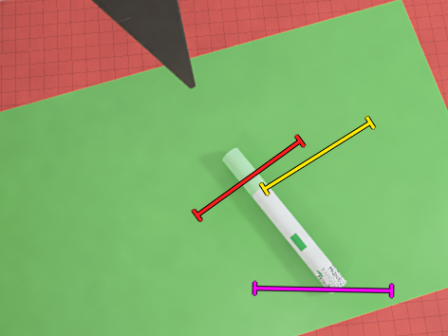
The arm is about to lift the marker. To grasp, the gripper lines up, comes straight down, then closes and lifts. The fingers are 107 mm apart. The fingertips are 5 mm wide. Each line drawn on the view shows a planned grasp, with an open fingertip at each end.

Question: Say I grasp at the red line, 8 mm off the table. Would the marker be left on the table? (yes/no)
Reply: no
